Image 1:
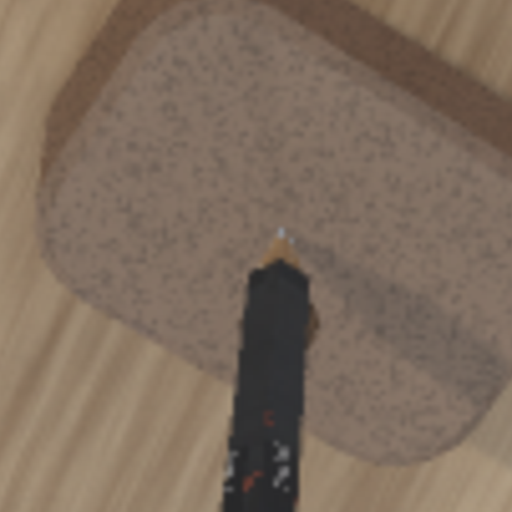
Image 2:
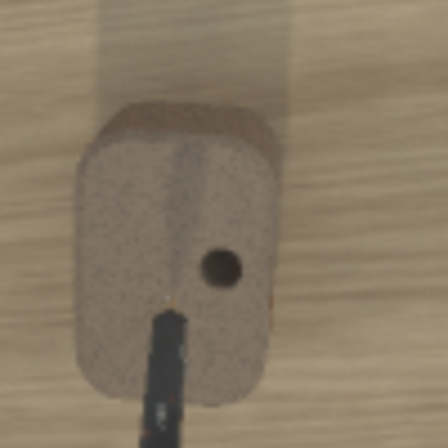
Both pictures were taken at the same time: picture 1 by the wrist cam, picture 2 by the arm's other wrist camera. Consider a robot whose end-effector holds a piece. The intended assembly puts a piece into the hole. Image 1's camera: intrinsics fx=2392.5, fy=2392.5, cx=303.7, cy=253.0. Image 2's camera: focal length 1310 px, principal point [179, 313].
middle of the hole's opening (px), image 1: [280, 324]
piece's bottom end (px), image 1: [283, 231]
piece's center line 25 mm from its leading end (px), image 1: [275, 321]
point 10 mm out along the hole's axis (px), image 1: [284, 358]
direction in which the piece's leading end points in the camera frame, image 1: [0.03, -0.39, 0.92]
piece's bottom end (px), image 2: [172, 294]
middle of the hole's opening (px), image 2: [220, 269]
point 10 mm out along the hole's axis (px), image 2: [216, 284]
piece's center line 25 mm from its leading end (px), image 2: [168, 342]
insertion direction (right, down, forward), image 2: [0.11, -0.35, 0.93]
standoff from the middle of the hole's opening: 0 mm
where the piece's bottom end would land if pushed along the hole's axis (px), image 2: [172, 294]
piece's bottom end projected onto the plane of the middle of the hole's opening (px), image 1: [283, 231]

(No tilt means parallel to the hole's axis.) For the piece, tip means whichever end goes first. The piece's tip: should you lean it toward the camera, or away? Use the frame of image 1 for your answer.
away

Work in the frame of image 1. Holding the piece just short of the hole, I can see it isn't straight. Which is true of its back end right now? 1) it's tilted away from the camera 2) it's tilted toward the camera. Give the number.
1

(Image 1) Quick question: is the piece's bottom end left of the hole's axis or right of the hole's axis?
right

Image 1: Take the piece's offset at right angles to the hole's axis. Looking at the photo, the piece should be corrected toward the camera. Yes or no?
No

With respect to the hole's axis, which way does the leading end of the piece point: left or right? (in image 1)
right

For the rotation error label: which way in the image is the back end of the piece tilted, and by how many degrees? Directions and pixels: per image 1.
Left, 5°

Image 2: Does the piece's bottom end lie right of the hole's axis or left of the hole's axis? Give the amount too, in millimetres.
8 mm left

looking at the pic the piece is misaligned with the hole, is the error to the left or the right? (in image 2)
to the left
